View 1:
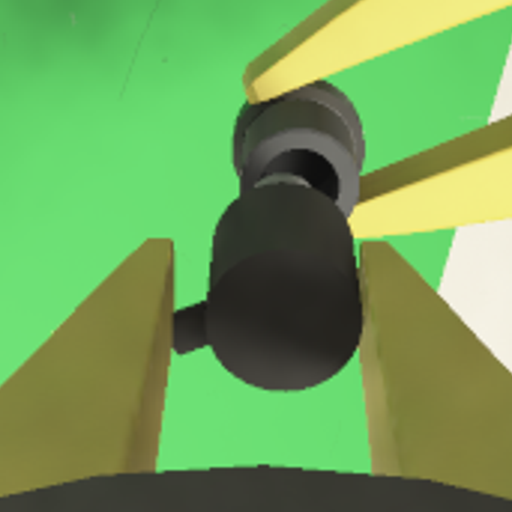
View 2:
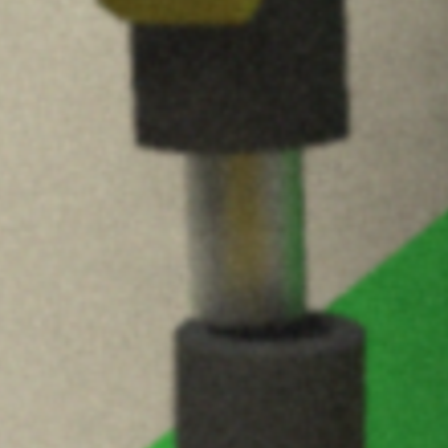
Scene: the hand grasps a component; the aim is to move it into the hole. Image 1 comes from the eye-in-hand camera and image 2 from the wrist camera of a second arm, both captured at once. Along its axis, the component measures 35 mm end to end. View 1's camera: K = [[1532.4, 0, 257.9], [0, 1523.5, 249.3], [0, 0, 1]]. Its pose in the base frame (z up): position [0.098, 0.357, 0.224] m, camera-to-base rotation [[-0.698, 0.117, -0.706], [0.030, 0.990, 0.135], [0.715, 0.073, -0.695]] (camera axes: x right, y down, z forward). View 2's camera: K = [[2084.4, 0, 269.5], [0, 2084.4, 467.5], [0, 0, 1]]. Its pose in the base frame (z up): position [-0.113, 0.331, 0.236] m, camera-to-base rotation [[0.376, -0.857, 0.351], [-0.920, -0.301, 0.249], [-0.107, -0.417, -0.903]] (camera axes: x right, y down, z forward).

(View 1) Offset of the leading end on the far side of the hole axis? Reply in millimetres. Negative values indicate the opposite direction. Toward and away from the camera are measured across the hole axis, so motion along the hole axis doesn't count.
3

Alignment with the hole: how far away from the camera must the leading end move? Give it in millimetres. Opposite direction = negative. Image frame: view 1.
-3

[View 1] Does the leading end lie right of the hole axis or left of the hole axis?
Left

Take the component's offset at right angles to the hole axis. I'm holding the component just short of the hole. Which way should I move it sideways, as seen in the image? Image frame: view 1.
Right.

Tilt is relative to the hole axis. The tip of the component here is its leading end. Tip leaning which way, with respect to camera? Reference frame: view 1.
Toward the camera.

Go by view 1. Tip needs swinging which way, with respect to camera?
Away from the camera.

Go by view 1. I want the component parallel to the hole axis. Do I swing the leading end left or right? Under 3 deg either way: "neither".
neither

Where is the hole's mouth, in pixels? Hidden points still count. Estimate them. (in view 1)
[299, 186]

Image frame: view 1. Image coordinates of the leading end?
[282, 206]

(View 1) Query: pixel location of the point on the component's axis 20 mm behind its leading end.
[283, 267]

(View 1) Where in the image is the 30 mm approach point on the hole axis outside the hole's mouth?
[301, 270]

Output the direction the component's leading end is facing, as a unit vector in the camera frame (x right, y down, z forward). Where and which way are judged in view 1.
[0.01, -0.38, 0.92]

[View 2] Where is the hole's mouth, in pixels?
[269, 327]

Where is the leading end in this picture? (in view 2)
[249, 314]

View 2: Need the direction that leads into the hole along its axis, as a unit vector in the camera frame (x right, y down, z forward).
[0.00, 0.95, 0.30]

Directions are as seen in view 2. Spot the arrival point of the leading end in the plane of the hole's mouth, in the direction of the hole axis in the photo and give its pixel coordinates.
[249, 318]

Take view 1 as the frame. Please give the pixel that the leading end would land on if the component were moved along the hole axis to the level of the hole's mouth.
[282, 206]
